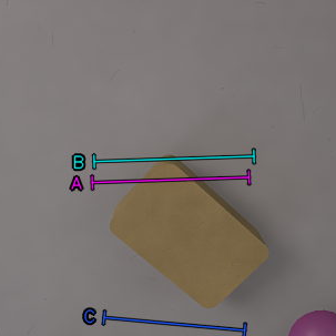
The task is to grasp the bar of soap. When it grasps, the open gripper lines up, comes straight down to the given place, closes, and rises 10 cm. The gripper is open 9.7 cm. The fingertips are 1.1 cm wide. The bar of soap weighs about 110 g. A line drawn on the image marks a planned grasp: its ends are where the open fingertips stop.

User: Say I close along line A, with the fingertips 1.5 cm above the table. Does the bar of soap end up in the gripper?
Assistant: No
